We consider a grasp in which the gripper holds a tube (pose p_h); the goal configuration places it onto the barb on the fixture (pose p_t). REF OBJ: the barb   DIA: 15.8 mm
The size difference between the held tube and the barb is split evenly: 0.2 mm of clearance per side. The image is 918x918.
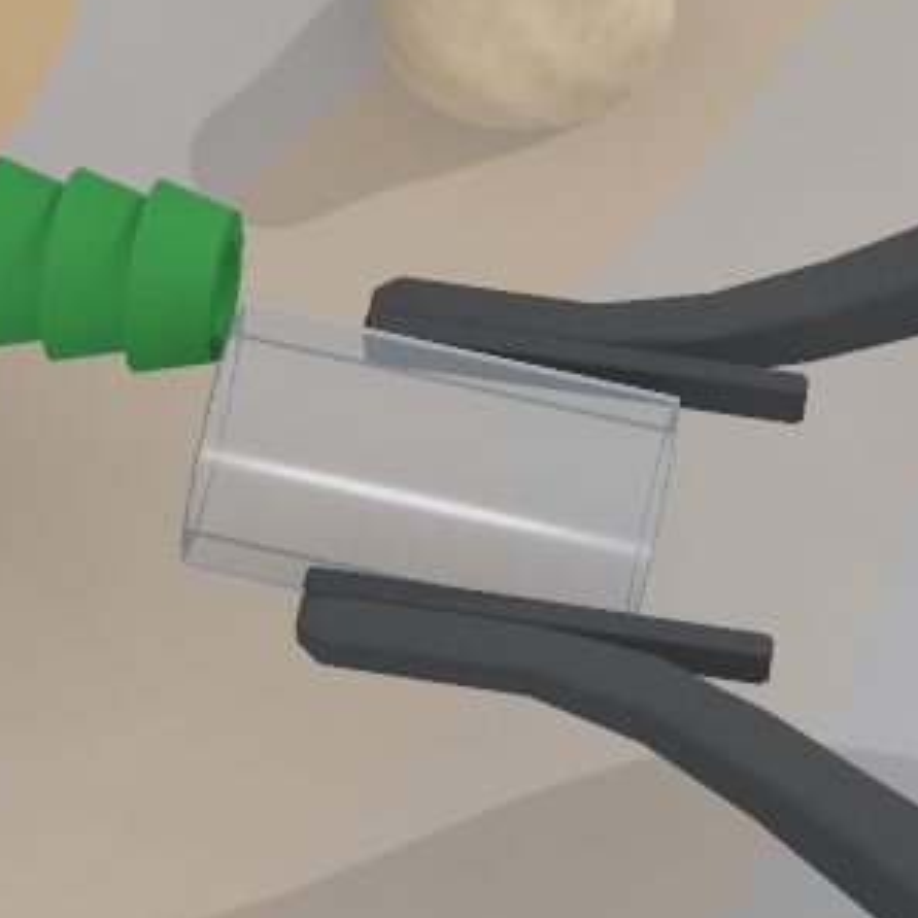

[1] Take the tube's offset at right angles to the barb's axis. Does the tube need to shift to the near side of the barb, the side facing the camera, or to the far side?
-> far
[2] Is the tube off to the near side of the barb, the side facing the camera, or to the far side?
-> near
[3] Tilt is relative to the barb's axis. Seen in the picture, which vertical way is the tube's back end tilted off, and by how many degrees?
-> Down, 4°
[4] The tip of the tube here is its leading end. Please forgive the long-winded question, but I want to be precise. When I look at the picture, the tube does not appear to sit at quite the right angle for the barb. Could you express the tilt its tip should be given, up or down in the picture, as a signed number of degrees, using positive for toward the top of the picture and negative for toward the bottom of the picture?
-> -4°
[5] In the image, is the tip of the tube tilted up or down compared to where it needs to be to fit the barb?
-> up
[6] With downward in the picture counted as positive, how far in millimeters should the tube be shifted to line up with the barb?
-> -11.6 mm
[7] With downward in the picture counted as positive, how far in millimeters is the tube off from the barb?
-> +11.6 mm
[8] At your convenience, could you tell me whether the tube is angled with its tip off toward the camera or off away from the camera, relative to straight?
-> Toward
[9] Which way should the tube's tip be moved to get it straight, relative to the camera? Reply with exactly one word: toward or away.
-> away
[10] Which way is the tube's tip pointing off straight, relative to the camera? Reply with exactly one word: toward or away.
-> toward
